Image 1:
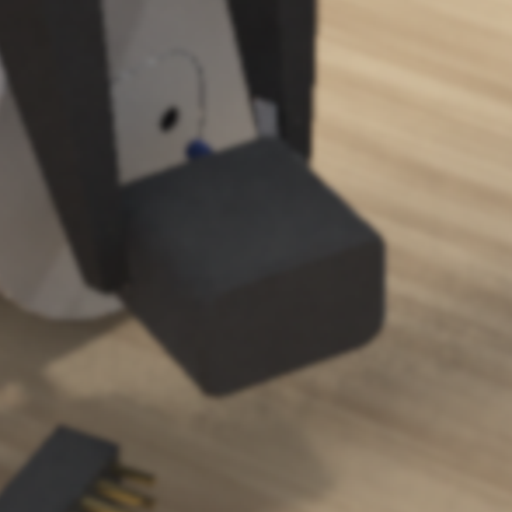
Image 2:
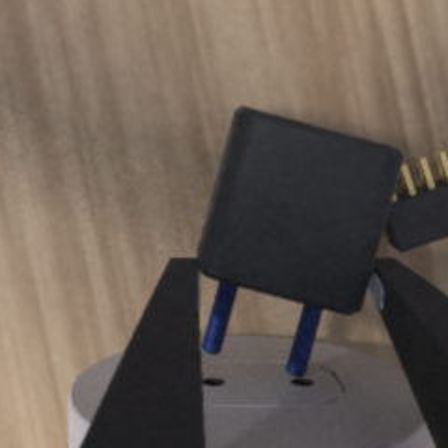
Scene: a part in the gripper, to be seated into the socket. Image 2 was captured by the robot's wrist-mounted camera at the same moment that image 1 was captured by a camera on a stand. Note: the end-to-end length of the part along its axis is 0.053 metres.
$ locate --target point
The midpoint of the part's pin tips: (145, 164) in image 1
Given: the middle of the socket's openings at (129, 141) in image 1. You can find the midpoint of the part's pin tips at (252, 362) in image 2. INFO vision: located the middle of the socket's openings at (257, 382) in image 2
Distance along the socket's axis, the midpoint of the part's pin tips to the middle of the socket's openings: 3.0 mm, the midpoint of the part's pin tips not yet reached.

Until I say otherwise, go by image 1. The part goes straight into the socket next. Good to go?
Not yet. Tilt the part's rear end 10° up in the image and 12° farther from the camera, pivoting on its leading end. Move the part 1.9 mm up in the image and 3.2 mm closer to the camera. Then guide it straight in.
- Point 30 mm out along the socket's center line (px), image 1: (249, 213)
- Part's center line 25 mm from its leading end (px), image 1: (213, 234)
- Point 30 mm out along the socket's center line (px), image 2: (258, 241)
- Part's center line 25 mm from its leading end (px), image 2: (282, 252)
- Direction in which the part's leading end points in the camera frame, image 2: [-0.26, 0.97, 0.04]
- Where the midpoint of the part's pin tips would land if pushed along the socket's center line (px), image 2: (252, 376)
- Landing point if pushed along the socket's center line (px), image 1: (133, 156)
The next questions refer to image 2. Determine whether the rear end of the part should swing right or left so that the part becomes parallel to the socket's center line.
Left
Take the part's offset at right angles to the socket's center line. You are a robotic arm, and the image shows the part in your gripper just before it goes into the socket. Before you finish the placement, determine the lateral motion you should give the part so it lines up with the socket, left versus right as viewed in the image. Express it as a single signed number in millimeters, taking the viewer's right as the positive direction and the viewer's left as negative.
+1.1 mm
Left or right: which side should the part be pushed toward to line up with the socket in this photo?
right
